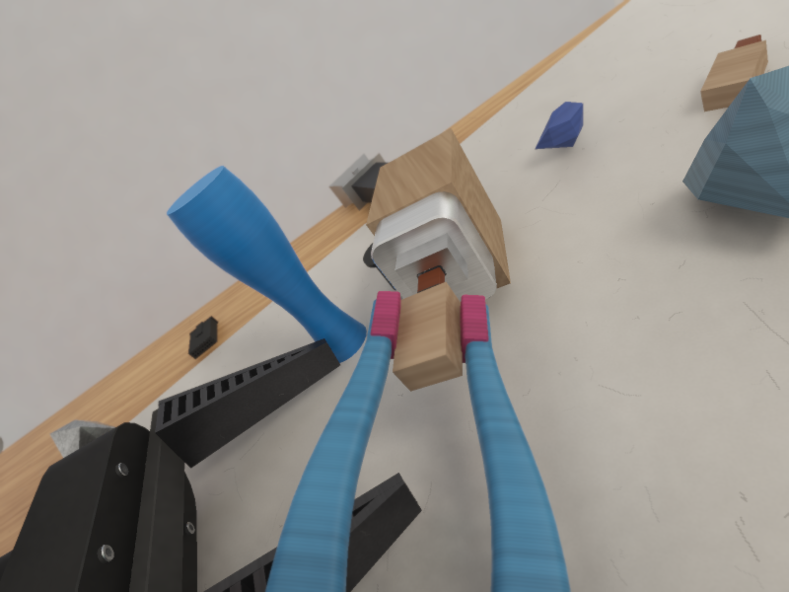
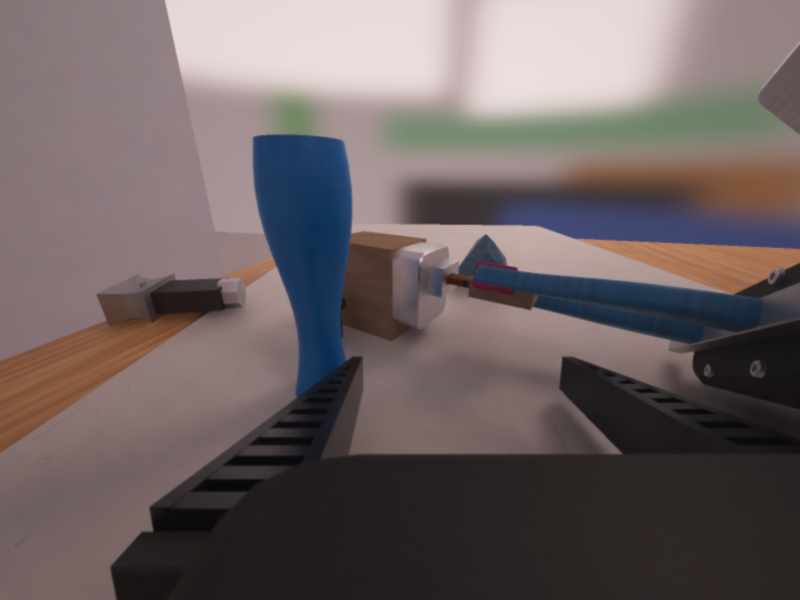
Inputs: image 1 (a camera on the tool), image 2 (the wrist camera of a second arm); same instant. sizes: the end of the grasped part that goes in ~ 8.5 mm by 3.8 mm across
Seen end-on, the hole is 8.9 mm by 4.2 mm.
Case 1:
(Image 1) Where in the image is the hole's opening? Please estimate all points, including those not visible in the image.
(431, 274)

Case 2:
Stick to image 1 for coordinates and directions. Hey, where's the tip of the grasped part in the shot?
(431, 275)

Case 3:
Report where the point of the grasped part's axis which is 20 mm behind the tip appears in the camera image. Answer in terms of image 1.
(429, 316)

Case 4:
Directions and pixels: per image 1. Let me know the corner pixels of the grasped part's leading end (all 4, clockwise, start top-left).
(418, 275), (439, 267), (444, 274), (423, 282)

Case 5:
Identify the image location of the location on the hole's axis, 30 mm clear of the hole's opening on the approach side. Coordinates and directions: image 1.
(428, 340)

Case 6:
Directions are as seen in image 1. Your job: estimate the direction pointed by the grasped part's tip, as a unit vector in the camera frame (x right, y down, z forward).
[0.09, -0.67, 0.74]

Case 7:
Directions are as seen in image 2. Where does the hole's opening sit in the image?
(450, 278)

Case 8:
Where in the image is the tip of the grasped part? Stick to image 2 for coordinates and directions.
(451, 278)

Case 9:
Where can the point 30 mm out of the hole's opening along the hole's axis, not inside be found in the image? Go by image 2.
(508, 289)

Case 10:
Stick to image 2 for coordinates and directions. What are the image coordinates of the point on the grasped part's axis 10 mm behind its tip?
(469, 282)

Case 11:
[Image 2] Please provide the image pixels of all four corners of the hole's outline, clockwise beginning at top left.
(447, 276), (454, 272), (453, 280), (446, 284)

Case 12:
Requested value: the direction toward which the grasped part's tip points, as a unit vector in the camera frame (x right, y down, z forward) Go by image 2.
[-0.84, -0.21, 0.50]

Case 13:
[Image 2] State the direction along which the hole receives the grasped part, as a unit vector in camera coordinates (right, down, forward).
[-0.84, -0.21, 0.50]

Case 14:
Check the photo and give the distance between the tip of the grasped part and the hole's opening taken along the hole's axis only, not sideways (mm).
0.2

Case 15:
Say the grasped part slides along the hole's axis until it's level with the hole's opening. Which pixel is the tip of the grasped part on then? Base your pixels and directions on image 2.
(450, 278)

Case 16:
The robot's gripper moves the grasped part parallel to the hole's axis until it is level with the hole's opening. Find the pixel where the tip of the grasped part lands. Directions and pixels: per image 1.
(431, 274)

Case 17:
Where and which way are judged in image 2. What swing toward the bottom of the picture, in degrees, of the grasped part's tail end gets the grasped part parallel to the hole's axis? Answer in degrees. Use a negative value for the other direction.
0

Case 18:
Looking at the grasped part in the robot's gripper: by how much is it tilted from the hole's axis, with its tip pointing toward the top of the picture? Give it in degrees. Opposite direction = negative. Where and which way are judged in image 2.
0

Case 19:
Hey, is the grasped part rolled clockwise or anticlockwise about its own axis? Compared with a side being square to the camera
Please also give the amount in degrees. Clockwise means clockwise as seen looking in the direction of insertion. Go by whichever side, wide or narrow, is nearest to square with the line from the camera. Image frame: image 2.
Hard to tell from this view: probably between 2 degrees clockwise and 27 degrees anticlockwise. I'd look again from closer, or from another side.

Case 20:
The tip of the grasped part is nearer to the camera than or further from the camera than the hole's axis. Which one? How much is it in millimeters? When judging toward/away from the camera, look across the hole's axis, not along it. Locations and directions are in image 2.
0.0 mm

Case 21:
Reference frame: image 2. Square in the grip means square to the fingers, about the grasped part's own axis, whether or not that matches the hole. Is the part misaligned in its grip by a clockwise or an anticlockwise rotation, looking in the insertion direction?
Anticlockwise

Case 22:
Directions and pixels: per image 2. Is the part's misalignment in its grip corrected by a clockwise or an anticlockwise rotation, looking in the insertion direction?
Clockwise

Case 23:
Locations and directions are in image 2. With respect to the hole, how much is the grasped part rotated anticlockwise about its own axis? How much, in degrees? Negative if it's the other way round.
0

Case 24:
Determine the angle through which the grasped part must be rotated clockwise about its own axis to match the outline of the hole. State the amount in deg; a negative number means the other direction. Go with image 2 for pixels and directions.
0
